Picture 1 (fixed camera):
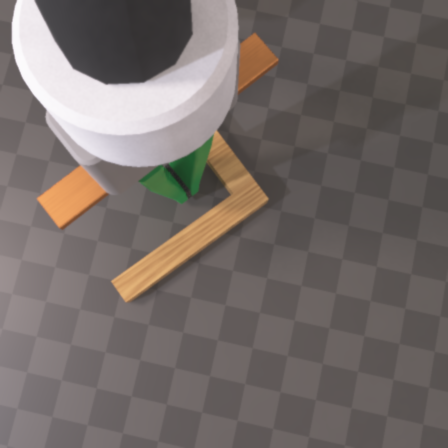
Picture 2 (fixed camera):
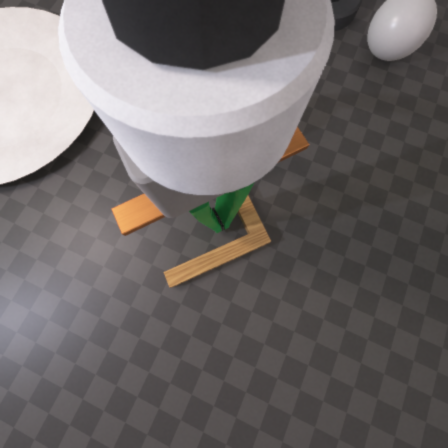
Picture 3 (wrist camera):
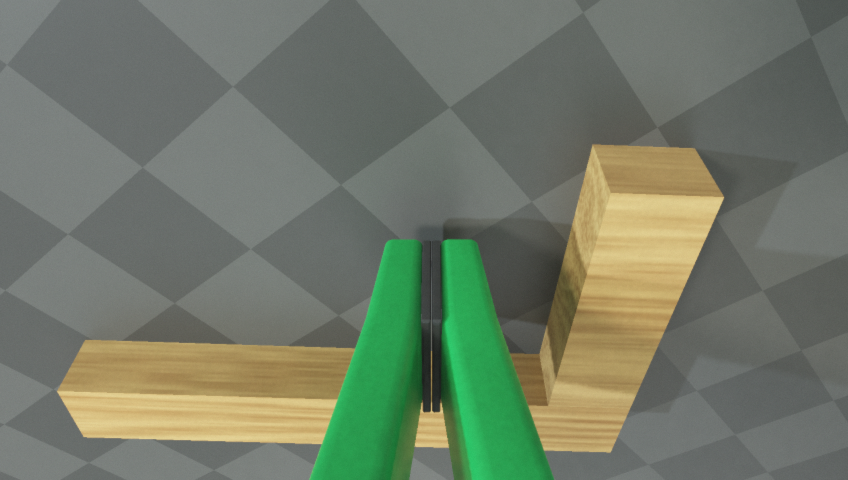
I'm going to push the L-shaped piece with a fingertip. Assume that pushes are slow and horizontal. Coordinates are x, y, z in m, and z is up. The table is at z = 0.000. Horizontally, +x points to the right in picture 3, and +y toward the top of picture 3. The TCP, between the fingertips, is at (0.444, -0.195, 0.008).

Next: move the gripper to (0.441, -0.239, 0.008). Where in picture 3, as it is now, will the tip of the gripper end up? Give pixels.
(417, 426)

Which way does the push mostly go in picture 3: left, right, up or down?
down

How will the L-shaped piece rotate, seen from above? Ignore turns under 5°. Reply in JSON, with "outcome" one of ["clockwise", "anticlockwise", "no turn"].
{"outcome": "no turn"}

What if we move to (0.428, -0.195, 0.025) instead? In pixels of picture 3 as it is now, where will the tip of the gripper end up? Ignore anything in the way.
(330, 366)

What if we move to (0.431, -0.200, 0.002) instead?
(362, 284)

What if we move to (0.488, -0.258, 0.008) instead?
(612, 474)

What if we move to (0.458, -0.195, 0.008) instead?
(515, 289)
